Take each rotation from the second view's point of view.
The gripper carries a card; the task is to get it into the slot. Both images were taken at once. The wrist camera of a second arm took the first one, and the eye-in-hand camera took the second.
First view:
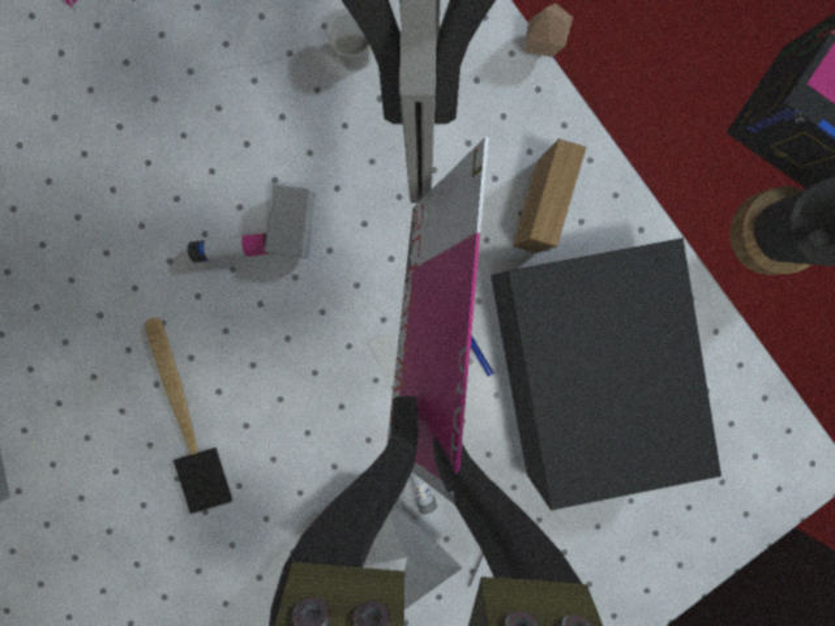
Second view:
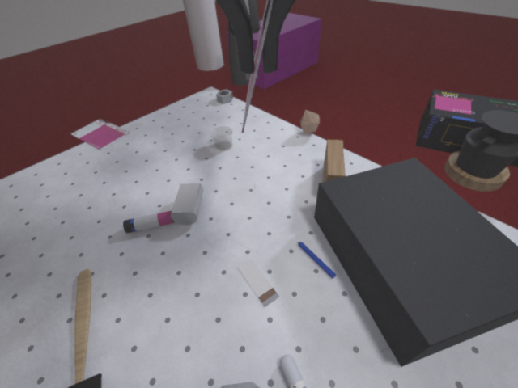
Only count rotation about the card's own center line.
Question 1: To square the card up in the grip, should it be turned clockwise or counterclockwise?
Counterclockwise
